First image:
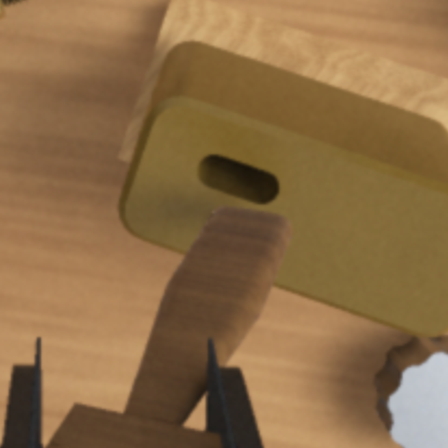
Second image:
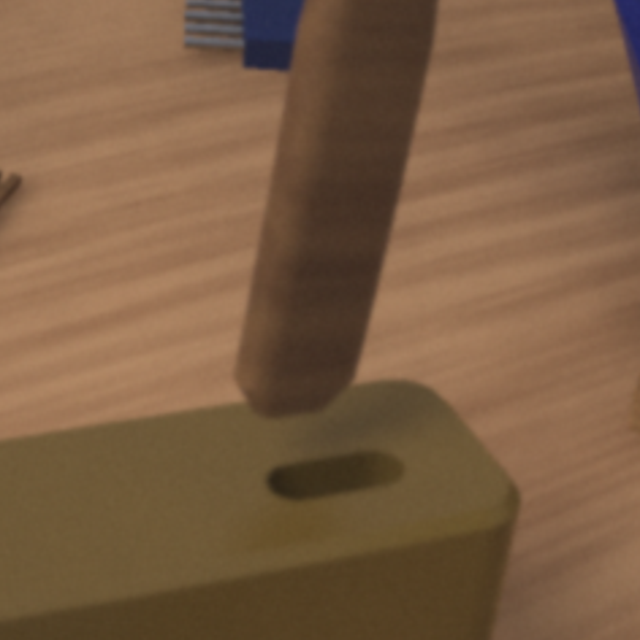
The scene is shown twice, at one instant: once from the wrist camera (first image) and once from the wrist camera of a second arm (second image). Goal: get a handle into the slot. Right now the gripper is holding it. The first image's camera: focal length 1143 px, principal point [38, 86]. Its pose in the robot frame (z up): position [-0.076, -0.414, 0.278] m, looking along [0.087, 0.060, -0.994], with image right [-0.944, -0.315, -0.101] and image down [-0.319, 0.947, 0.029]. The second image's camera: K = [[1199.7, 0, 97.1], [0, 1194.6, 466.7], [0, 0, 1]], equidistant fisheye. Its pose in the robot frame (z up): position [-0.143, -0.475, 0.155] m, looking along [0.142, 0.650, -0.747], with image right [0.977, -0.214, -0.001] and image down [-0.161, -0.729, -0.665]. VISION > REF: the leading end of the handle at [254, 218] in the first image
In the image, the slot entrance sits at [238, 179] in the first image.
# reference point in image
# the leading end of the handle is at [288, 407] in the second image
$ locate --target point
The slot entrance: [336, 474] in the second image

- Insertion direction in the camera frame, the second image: [0.05, 0.81, 0.58]
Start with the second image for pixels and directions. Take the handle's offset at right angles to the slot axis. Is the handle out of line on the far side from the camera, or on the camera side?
On the far side from the camera, 1.8 mm.
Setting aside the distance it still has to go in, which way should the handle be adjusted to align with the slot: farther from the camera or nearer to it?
Nearer
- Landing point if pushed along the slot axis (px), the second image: [286, 462]
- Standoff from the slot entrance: 7.4 mm
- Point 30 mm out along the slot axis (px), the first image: [237, 237]
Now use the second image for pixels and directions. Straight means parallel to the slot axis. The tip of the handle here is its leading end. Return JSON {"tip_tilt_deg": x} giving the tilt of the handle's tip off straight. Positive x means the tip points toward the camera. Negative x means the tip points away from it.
{"tip_tilt_deg": 4}
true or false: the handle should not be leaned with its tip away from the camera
false
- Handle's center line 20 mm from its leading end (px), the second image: [325, 239]
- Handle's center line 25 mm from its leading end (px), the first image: [231, 263]
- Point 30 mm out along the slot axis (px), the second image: [352, 226]
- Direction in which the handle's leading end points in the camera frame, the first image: [0.32, -0.19, 0.93]
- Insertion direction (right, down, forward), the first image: [0.17, -0.25, 0.95]
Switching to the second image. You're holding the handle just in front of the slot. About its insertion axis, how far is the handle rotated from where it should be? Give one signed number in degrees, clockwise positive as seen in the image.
-14°
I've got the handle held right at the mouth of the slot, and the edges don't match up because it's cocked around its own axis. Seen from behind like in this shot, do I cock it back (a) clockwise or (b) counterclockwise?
a
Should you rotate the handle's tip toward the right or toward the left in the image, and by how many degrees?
Toward the right, 9°
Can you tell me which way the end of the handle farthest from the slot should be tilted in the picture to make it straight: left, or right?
Left
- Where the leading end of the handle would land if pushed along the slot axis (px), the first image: [253, 205]
